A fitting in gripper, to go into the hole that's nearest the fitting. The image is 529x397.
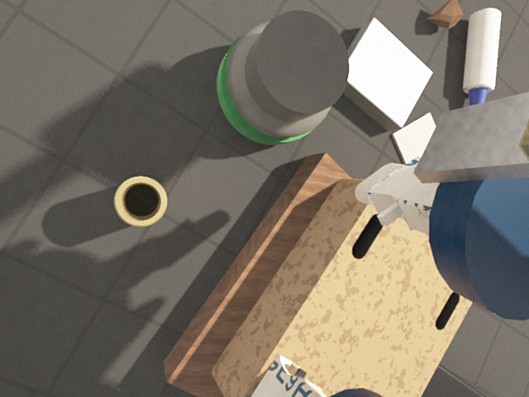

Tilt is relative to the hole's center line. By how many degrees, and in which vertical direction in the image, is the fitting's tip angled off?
5° up
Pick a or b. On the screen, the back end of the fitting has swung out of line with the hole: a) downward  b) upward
a
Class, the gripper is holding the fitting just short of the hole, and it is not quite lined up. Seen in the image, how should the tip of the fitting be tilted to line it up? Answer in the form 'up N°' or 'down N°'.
down 5°
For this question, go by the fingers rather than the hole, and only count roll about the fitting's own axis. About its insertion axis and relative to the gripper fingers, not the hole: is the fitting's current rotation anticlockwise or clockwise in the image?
clockwise
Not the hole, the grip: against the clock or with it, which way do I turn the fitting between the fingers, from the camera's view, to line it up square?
against
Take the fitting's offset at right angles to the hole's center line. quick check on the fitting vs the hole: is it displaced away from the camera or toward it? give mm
toward the camera, 7 mm
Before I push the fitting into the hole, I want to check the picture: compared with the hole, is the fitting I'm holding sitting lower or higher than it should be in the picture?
higher
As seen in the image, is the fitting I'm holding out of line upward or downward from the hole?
upward
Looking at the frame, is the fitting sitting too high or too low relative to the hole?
Too high
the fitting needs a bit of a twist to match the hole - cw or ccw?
ccw
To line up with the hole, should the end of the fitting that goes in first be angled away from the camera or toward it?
toward
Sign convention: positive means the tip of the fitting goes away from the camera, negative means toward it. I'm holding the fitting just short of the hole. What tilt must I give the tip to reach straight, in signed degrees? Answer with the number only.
-6
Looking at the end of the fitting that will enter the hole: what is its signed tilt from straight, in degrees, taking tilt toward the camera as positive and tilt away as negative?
-6°
